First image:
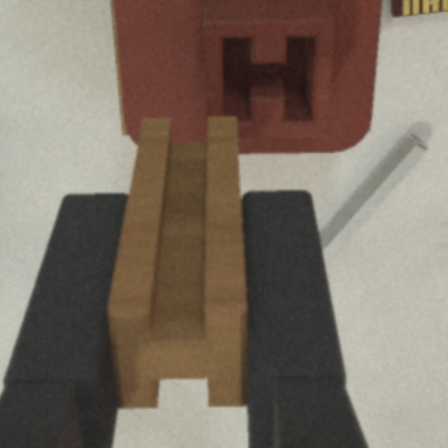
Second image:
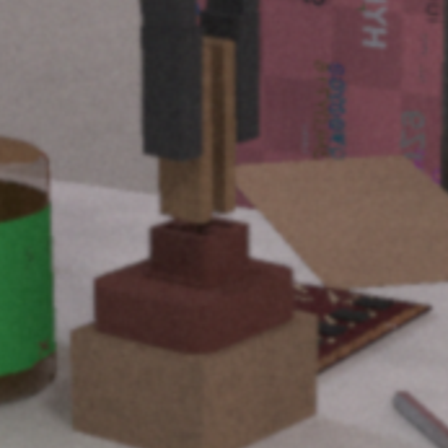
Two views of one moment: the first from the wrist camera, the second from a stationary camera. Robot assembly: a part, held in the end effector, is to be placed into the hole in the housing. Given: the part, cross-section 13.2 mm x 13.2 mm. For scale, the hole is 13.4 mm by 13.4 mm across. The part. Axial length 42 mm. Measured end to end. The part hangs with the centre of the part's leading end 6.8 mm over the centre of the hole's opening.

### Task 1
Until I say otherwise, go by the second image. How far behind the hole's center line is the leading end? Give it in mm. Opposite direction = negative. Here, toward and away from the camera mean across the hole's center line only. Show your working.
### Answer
The second image: leading end at (197, 214), hole at (199, 224)
The first image: leading end at (191, 156), hole at (268, 82)
Let g be the gap along the axis, d the offset away from the second image's camera, and s the offset to the right in the second image
s ≈ -0.5 mm
In the second image it looks 2.6 mm out along the axis: 0.96 g + 0.27 d = 2.6
In the first image it looks -12.4 mm across the axis (right is positive): 0.86 d + 0.52 s = -12.4
Solving: g = 6.7 mm, d = -14.1 mm
Answer: -14.1
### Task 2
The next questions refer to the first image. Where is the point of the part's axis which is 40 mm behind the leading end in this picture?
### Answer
(180, 349)
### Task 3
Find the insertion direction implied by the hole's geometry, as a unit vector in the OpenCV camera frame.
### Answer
[0.00, -0.49, 0.87]
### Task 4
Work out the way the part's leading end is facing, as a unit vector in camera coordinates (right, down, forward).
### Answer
[-0.01, -0.50, 0.87]
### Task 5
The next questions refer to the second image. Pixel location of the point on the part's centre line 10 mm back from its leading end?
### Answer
(196, 174)
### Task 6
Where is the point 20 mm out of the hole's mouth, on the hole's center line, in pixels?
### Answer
(198, 146)
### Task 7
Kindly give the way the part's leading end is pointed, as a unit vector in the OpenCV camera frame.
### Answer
[-0.01, 0.93, 0.37]
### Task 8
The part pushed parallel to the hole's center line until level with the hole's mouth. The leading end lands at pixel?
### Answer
(197, 241)
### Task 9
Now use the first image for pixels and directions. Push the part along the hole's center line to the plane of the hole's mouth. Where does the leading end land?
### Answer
(192, 135)
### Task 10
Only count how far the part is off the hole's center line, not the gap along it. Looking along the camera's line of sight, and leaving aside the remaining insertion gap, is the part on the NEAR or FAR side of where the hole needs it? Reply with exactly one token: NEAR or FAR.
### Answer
FAR
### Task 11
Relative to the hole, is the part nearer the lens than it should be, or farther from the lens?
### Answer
Farther
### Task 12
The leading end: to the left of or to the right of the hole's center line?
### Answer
Left
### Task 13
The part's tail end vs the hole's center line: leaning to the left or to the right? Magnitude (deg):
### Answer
0°
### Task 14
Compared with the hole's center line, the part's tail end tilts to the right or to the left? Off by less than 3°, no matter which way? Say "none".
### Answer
none
